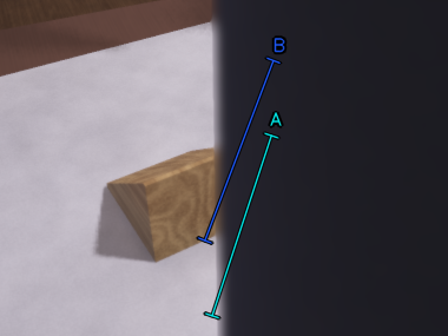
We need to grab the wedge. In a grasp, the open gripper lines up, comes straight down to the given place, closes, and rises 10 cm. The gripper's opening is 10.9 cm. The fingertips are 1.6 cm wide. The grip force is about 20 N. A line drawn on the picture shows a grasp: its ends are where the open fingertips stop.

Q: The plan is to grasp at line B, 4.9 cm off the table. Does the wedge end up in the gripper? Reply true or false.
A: false
